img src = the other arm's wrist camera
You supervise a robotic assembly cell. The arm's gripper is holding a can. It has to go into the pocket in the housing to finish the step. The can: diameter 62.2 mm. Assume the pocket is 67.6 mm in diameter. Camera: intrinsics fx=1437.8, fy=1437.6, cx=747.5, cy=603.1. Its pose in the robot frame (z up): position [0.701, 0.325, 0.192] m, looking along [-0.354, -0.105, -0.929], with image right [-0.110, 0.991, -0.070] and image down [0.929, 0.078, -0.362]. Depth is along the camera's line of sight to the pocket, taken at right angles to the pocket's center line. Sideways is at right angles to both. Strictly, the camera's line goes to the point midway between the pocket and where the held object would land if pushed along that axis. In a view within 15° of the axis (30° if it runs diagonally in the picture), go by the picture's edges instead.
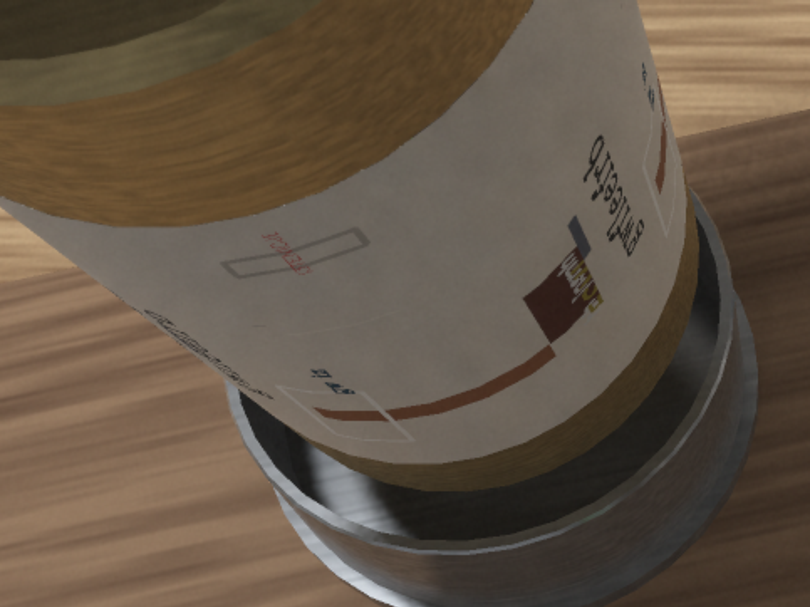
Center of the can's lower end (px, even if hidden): (469,270)
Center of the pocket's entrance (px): (475,315)
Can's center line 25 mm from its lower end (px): (409,181)
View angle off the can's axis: 29°
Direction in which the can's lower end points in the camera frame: [0.09, 0.19, 0.98]
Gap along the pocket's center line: 7.1 mm
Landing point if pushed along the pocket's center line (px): (482,300)
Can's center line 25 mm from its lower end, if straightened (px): (416,147)
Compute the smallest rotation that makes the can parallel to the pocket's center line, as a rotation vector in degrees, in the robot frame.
[0, -10, 0]
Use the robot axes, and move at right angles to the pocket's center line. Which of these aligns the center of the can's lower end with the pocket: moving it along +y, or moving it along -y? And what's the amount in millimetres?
0.5 mm -y
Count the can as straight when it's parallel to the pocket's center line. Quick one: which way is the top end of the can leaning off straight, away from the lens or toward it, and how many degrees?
Toward the lens, 9°
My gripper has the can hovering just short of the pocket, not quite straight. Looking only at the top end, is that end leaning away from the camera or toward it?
Toward the camera.
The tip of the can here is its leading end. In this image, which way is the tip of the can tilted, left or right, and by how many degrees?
Right, 5 degrees
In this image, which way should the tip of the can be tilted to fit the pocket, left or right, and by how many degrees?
Left, 5 degrees
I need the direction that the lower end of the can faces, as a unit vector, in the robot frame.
[-0.18, 0.00, -0.98]
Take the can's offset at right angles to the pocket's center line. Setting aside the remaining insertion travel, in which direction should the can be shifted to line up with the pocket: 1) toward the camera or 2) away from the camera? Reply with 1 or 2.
1
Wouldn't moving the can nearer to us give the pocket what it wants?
Yes
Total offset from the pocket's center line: 2.6 mm
